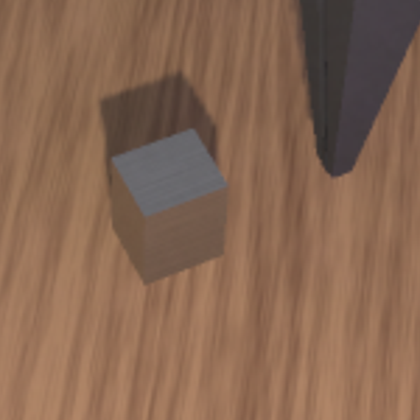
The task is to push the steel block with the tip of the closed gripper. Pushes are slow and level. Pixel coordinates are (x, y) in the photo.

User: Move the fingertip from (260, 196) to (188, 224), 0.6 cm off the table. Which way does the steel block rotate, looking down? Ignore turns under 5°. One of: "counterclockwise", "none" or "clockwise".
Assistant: none
